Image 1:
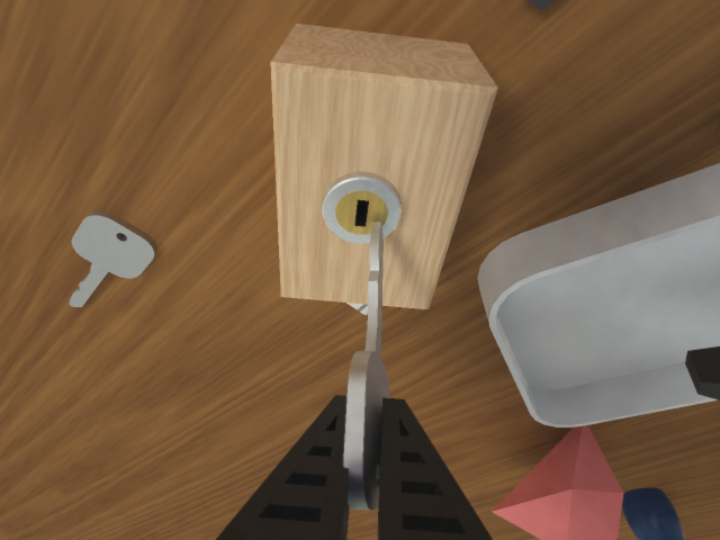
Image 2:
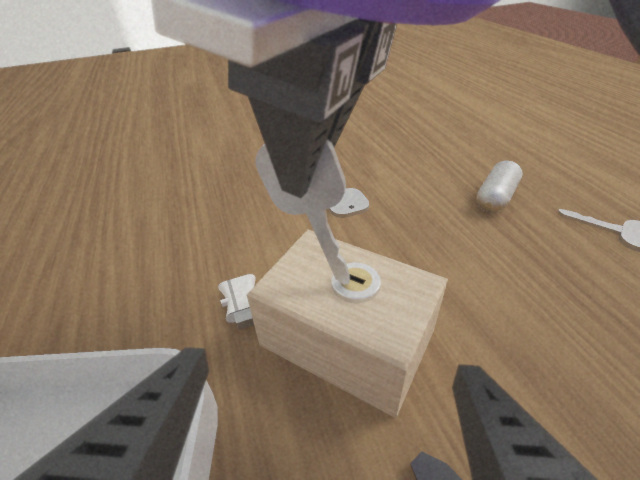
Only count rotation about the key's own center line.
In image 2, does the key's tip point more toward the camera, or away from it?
away

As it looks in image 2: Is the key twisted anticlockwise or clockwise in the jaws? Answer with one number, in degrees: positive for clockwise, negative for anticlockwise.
-11

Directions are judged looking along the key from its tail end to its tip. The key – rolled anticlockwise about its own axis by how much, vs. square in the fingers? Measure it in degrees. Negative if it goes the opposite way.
11

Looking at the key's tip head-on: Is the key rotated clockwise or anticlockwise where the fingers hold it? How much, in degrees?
clockwise, 11 degrees
